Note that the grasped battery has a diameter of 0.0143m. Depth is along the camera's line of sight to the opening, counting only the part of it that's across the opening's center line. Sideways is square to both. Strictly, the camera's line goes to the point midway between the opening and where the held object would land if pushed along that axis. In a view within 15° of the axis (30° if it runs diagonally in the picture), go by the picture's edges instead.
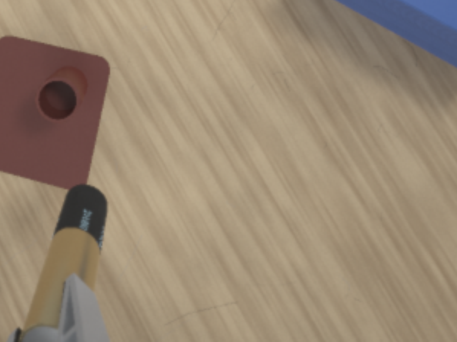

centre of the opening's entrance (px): [57, 100]
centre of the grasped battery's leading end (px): [86, 203]
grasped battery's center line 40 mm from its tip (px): [60, 312]
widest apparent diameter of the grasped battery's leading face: 45 px
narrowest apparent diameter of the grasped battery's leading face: 38 px
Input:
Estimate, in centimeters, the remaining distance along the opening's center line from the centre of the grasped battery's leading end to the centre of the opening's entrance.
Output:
Unclear when looking along the axis: about 1.70 to 3.60 cm. A look from the side would settle it.
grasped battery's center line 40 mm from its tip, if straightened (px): [72, 275]
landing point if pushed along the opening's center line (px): [92, 172]
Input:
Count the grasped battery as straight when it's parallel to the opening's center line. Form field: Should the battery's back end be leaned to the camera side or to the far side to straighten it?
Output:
The back end should be leaned 14° to the camera side.
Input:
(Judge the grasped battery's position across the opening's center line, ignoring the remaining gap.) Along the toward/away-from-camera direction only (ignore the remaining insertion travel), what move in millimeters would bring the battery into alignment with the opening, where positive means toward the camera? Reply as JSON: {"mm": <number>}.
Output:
{"mm": 20.4}
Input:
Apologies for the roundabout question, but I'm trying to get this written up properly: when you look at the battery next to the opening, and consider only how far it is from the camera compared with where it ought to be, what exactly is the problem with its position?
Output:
It's too far from the camera
